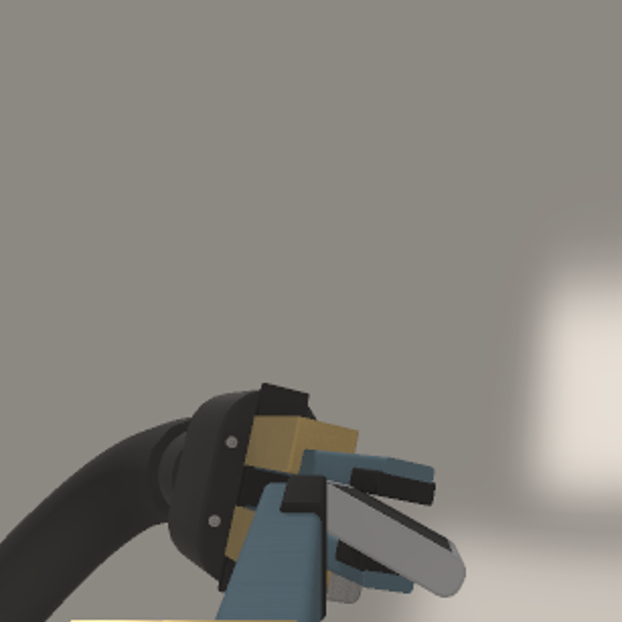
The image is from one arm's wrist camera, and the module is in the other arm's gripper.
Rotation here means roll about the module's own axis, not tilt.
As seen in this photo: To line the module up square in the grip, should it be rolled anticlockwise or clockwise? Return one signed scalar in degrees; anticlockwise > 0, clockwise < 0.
18
